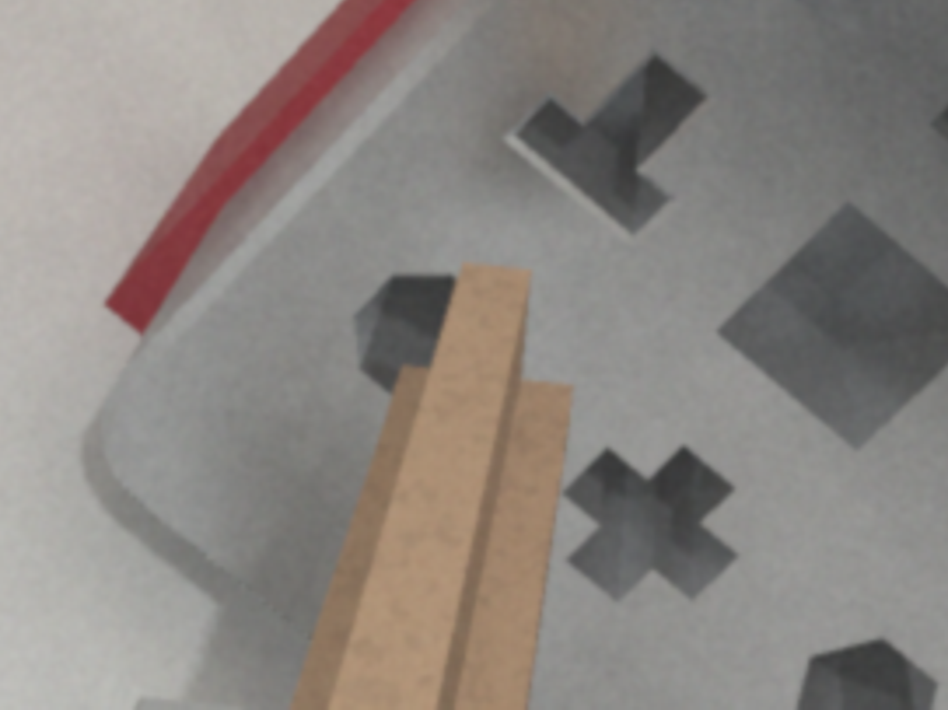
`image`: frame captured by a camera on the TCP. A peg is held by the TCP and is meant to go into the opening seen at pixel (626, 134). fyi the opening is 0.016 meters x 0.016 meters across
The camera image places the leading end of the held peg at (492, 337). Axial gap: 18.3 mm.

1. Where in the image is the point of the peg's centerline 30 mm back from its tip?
(424, 614)

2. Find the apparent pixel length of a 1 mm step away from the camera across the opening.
9.5

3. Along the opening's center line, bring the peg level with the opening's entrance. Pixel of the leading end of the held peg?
(518, 224)

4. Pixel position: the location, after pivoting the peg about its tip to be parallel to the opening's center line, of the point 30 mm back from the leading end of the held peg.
(428, 610)

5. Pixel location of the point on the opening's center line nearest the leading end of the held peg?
(615, 236)

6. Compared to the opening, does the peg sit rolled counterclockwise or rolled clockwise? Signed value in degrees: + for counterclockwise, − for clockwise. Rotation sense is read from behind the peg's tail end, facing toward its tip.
+36.5

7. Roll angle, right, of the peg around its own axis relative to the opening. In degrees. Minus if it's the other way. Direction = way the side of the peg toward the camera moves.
-36.5

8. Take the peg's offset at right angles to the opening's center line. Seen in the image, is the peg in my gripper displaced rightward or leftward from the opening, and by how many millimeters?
Leftward, 9.0 mm

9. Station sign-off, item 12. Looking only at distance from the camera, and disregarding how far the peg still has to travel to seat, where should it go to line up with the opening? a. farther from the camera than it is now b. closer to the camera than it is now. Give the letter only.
b

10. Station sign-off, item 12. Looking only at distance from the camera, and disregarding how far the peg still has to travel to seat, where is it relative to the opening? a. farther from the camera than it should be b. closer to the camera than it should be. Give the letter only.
a

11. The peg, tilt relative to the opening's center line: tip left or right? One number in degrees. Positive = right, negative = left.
+0.4

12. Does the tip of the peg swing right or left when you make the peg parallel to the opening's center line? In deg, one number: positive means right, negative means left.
-0.4
